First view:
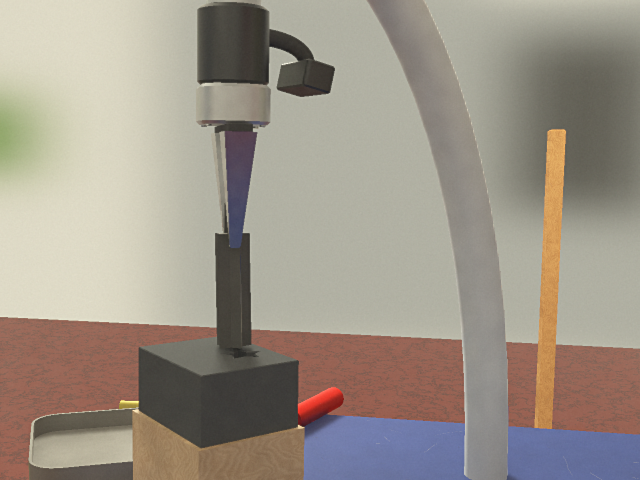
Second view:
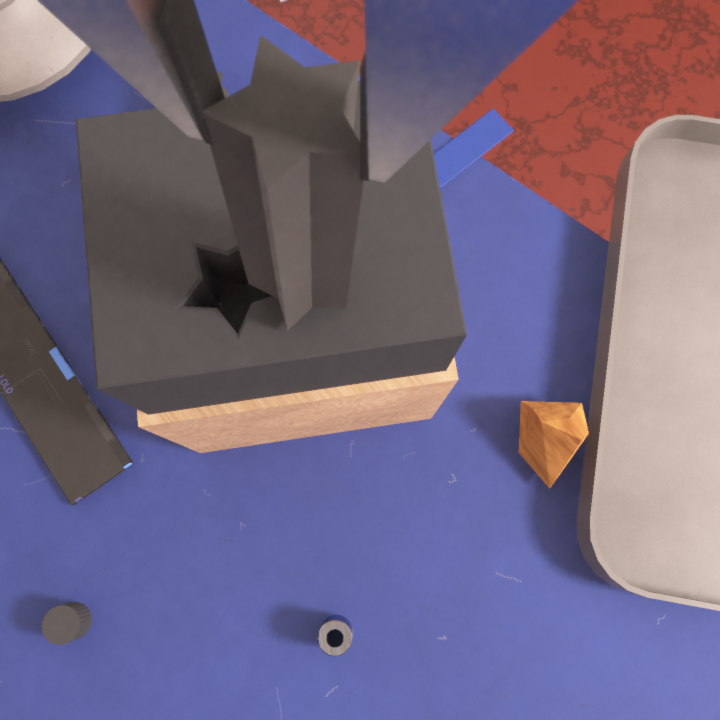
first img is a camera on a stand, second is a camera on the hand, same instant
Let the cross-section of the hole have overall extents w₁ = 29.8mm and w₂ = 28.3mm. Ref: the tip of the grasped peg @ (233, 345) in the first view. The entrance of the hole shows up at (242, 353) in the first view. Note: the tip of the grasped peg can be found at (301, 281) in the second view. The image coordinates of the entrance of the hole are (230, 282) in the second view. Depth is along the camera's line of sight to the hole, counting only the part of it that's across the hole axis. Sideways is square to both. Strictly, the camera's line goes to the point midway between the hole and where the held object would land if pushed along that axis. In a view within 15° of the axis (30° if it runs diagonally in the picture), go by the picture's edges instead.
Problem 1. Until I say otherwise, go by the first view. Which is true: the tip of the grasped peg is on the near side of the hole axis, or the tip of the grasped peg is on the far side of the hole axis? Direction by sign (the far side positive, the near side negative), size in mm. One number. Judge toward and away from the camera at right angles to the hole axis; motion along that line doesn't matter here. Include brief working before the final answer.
The first view: leading end at (233, 345), hole at (242, 353)
The second view: leading end at (301, 281), hole at (230, 282)
Let g be the gap along the axis, d the offset away from the first view's camera, and s the offset to the right in the first view
s ≈ -7.5 mm
In the first view it looks 6.4 mm out along the axis: 0.97 g + 0.24 d = 6.4
In the second view it looks -9.1 mm out along the axis: 0.35 g - 0.73 d - 0.59 s = -9.1
Solving: g = 1.8 mm, d = 19.4 mm
=> 19.4
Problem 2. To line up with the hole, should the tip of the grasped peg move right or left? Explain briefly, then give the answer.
Leading end at (233, 345), hole at (242, 353)
Gap along the axis ≈ 1.9 mm
Pushed straight in, it lands at (233, 348)
Its miss has a component of 9.3 px left
Scale that way ≈ 1.24 px/mm
Offset = 9.3 / 1.24 = 7.5 mm
=> right
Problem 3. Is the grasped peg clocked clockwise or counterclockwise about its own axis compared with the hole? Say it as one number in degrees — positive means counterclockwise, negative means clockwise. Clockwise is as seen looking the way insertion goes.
-23
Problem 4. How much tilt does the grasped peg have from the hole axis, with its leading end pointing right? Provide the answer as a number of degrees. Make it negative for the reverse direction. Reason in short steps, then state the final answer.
Leading end at (233, 345)
50 mm back along its center line: (232, 285)
If it were straight, that would be at (233, 285)
The difference has a component of 1.5 px left
At about 1.23 px/mm, that's 1.5 / 1.23 = 1.2 mm
Its upper end leans asin(1.2 / 50) = 1° that way, so its leading end points right
=> 1
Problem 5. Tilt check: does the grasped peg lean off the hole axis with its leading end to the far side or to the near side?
near side
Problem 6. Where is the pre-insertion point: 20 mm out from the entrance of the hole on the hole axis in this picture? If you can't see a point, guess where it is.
(242, 328)
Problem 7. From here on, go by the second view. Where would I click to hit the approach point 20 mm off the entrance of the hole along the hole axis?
(218, 258)
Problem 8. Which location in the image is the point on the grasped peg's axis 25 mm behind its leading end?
(299, 250)
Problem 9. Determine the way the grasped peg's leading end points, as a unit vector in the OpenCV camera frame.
[-0.06, 0.21, 0.98]
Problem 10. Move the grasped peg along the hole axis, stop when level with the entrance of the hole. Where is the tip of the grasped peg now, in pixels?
(302, 283)
